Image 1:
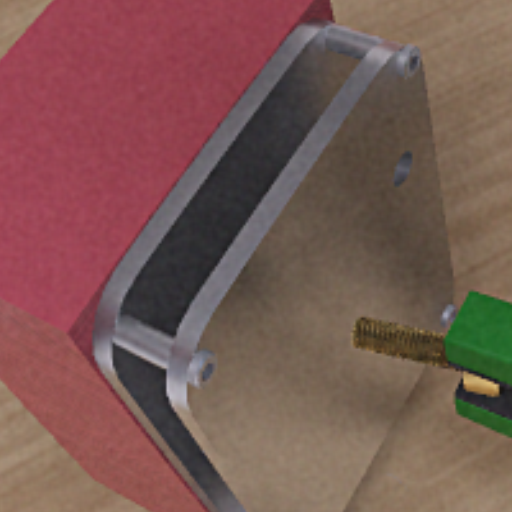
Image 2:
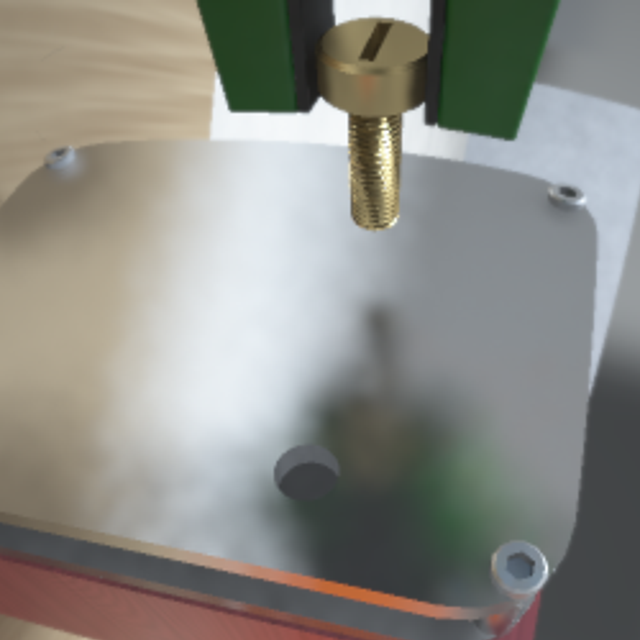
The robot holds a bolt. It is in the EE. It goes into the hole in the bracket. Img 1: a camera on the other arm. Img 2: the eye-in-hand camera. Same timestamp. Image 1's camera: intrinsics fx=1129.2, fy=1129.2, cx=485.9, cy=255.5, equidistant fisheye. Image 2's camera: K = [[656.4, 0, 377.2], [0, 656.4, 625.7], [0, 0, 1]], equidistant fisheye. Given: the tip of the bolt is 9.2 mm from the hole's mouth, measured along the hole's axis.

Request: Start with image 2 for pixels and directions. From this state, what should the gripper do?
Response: Swing the bolt's rear end 10 degrees away from the viewer, pivoting on its leading end. Shift the bolt 9.8 mm to the left and 32.5 mm toward the viewer. Then guide it straight in.
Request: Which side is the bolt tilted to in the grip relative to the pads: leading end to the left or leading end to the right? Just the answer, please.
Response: Left
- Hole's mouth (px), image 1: [402, 168]
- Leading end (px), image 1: [357, 331]
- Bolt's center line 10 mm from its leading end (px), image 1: [411, 343]
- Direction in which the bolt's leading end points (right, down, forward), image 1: [-0.95, -0.19, 0.23]
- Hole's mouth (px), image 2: [306, 471]
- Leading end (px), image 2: [374, 215]
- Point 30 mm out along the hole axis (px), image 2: [269, 265]
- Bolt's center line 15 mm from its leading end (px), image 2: [375, 128]
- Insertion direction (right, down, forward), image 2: [0.00, 0.29, 0.96]
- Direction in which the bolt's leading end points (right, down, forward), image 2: [-0.01, 0.12, 0.99]
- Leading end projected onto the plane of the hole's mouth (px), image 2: [374, 267]
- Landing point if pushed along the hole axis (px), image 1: [312, 312]
